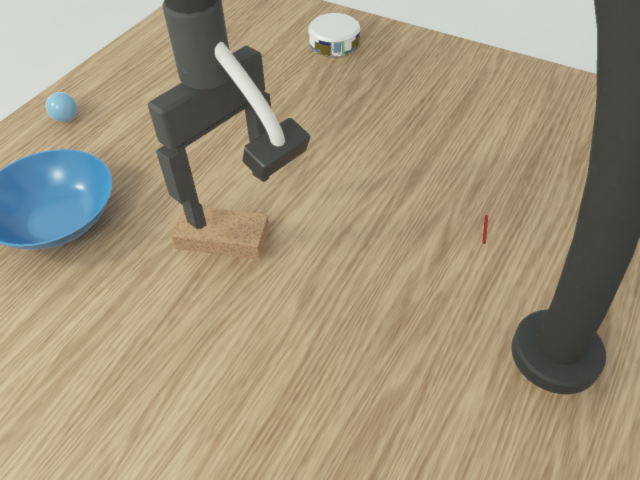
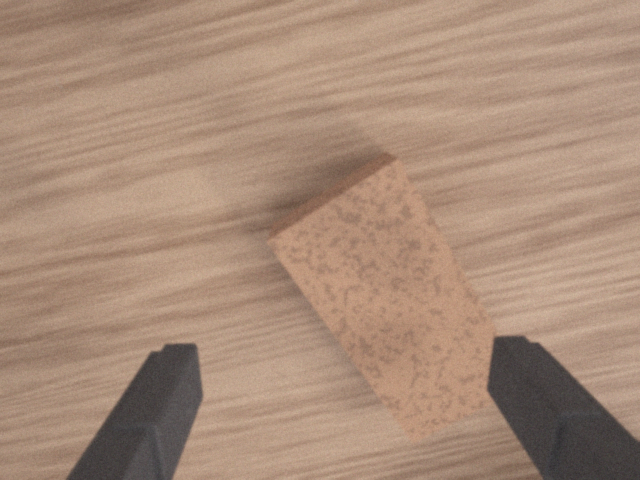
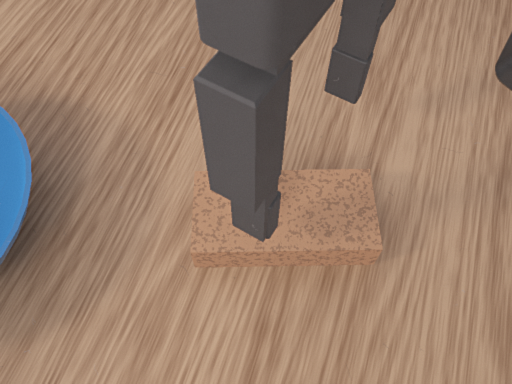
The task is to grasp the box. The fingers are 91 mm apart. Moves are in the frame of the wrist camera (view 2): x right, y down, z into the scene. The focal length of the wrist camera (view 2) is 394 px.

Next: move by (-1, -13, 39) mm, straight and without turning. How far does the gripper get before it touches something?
About 25 mm

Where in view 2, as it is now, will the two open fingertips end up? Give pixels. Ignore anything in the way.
(227, 309) and (446, 304)

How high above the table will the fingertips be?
6 mm

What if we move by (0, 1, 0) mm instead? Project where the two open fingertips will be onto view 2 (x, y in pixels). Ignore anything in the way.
(201, 375) and (489, 367)

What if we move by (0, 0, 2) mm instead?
(203, 369) and (486, 362)

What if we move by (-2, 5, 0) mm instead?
(196, 388) and (484, 381)
